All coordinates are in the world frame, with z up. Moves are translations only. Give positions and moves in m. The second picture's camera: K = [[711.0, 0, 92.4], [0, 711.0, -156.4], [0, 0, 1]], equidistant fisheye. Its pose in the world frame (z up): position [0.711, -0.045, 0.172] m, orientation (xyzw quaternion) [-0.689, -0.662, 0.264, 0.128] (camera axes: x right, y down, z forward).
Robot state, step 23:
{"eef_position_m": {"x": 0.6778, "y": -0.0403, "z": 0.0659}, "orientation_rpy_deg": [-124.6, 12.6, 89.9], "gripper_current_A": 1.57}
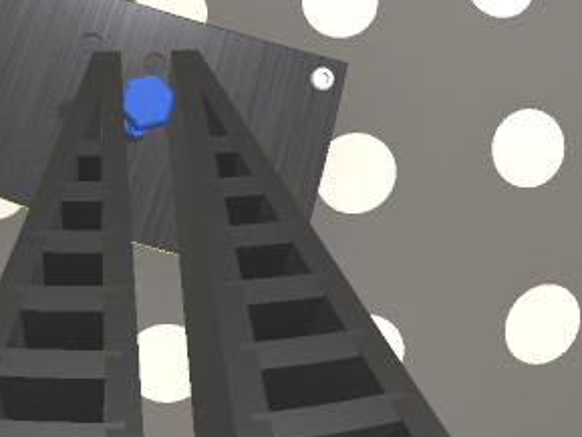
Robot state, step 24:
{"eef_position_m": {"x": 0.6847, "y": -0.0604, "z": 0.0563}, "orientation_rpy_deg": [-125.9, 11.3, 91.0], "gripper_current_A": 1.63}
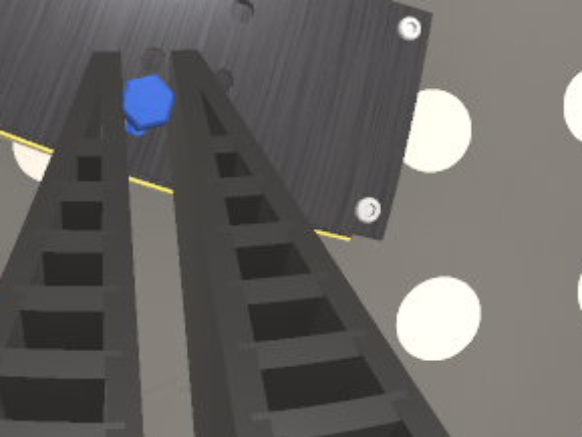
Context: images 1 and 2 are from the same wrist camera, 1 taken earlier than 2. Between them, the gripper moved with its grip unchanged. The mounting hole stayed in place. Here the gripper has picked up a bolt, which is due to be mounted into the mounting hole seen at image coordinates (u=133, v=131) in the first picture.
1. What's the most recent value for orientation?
[-125.9, 11.3, 91.0]
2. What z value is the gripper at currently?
0.0563 m
